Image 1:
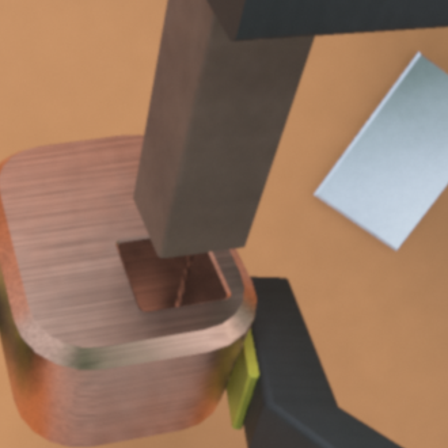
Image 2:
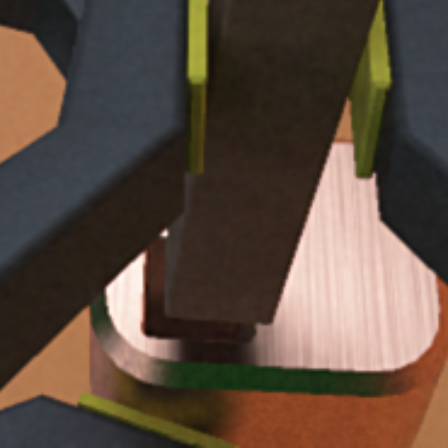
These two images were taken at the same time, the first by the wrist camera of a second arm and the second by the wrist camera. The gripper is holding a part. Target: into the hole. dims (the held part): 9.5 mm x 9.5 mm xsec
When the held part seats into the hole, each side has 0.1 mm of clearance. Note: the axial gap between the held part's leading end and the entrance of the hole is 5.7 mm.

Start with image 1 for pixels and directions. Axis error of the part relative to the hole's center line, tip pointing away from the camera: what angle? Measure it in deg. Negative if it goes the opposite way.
-4
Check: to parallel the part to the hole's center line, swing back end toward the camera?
yes
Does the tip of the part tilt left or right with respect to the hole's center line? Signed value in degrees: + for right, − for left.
0
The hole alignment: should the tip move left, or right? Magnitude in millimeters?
0 mm
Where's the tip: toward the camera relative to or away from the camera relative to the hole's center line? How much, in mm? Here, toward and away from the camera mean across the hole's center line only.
away, 2 mm
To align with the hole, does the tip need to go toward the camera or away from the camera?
toward
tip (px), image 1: (187, 222)
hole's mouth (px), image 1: (171, 268)
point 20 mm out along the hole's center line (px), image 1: (204, 131)
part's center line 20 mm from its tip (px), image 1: (227, 60)
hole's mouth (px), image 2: (198, 287)
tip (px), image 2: (219, 271)
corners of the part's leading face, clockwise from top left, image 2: (167, 219), (271, 227), (273, 326), (163, 318)
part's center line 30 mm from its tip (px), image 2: (267, 82)
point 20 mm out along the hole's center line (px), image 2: (210, 169)
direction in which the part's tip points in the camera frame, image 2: [-0.07, 0.67, 0.74]
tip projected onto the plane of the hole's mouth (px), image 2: (215, 302)
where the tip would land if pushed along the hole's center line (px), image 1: (179, 255)
